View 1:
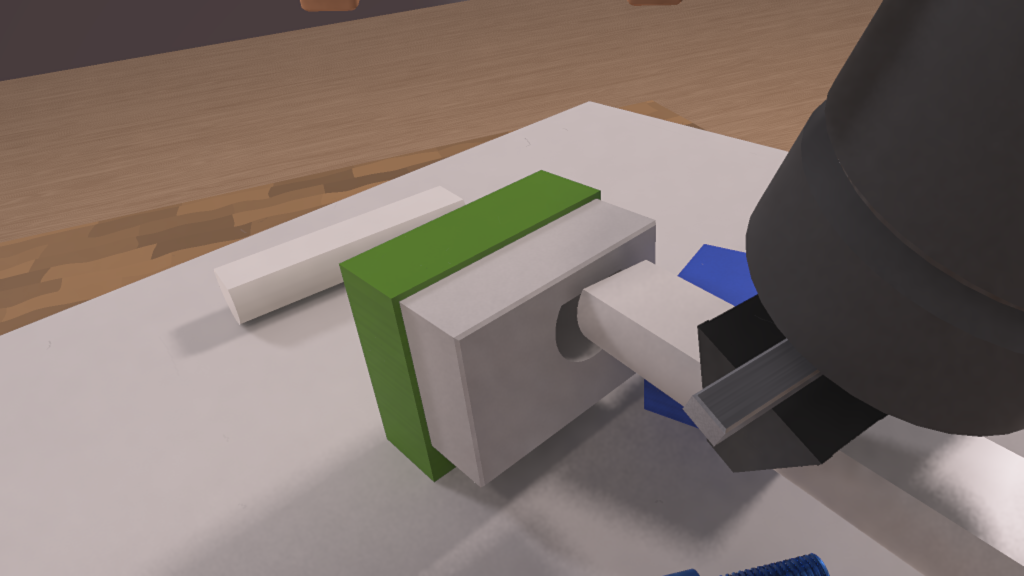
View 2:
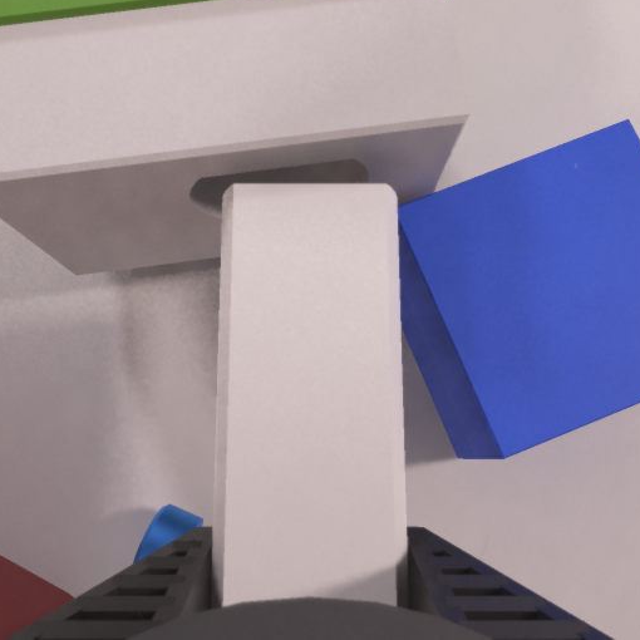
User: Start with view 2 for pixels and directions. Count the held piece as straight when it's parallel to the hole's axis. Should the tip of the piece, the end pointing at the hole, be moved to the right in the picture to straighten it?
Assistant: No
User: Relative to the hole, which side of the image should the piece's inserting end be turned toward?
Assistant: Left
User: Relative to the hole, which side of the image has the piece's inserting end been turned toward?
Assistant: Right
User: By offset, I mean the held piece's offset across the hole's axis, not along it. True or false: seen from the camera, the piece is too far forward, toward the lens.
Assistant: True
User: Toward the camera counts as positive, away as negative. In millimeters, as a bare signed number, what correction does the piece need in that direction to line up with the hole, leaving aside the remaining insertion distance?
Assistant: -5.9
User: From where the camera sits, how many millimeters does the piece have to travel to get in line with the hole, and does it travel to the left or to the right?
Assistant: 5.2 mm, to the left
